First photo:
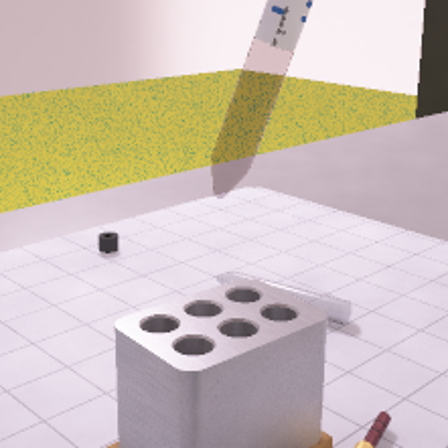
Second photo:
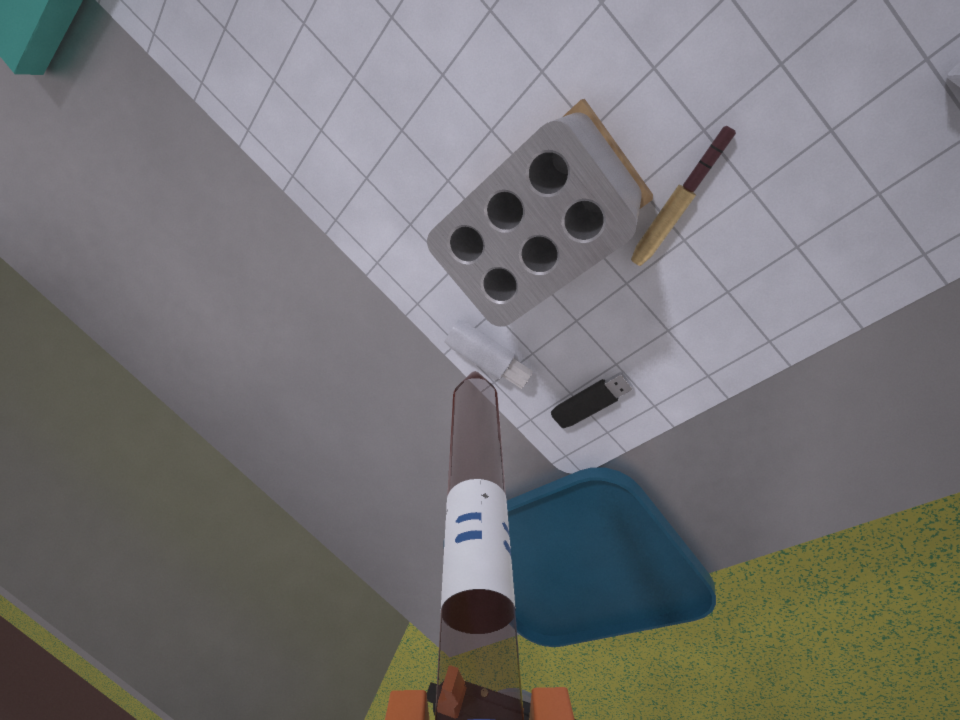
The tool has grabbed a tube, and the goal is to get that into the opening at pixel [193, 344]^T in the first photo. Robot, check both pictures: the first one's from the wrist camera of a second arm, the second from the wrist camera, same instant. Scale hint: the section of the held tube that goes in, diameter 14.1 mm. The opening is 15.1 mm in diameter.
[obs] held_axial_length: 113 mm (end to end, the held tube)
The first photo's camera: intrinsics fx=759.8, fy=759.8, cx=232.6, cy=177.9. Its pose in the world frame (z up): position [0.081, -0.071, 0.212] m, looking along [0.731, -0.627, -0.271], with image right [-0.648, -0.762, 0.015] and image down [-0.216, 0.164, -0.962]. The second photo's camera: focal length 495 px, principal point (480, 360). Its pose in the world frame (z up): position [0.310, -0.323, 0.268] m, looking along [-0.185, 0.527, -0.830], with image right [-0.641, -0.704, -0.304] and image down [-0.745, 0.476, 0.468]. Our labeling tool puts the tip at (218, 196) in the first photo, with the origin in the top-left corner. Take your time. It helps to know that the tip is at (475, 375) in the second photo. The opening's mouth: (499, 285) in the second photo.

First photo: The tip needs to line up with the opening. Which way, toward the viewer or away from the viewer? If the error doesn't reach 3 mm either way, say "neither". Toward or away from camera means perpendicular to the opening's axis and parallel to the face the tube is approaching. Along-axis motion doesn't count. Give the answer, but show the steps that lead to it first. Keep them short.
The first photo: tip at (218, 196), opening at (193, 344)
The second photo: tip at (475, 375), opening at (499, 285)
Let g be the gap along the axis, d the offset away from the first photo's camera, and s the offset to the right in the first photo
s ≈ 8.6 mm
In the first photo it looks 50.3 mm out along the axis: 0.88 g + 0.47 d - 0.01 s = 50.3
In the second photo it looks 28.3 mm out along the axis: 0.43 g - 0.7 d - 0.56 s = 28.3
Solving: g = 62.1 mm, d = -9.1 mm
Answer: Away

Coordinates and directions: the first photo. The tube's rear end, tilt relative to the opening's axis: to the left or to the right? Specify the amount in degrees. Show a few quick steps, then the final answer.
Tip at (218, 196)
50 mm back along its center line: (267, 60)
If it were straight, that would be at (219, 51)
The difference has a component of 48.0 px to the right
At about 3.03 px/mm, that's 48.0 / 3.03 = 15.8 mm
Its rear end leans asin(15.8 / 50) = 18° that way, so its tip points to the left
Answer: 18° right

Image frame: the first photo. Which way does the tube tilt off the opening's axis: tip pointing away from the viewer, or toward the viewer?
Away

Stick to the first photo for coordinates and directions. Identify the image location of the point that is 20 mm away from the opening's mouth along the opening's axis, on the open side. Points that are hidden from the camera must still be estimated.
(193, 296)

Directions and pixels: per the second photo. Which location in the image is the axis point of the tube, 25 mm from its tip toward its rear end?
(475, 421)

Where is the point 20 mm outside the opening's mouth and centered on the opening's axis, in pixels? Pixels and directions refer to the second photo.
(485, 302)

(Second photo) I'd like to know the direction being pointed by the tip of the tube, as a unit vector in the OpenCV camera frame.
[-0.02, -0.51, 0.86]

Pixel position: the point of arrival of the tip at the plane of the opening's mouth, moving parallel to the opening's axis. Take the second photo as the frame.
(519, 306)

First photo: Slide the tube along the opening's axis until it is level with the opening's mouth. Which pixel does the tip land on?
(216, 356)

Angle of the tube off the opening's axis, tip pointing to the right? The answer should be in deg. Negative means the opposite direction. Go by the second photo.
-19

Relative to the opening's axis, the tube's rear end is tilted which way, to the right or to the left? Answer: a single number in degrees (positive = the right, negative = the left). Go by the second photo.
19
